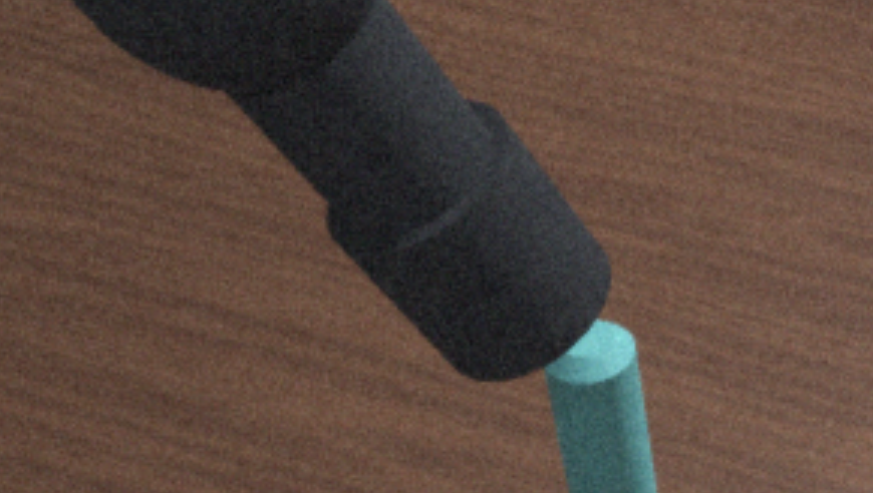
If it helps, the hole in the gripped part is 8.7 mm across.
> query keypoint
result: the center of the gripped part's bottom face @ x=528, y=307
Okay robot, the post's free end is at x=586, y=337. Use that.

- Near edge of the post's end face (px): x=589, y=356
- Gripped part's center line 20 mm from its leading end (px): x=389, y=142
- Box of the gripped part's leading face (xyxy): [446, 235, 613, 384]
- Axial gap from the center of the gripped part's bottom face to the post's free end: 0.59 cm
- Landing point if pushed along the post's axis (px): x=539, y=359
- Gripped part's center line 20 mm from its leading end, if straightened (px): x=487, y=104
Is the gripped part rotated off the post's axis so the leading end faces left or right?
Right
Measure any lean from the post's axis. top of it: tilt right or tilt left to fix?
right
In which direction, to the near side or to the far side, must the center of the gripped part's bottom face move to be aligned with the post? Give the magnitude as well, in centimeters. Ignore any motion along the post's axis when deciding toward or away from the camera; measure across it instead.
0.17 cm to the far side
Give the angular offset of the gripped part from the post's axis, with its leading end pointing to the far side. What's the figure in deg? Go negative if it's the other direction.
3
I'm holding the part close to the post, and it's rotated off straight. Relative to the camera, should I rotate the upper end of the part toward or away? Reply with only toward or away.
away
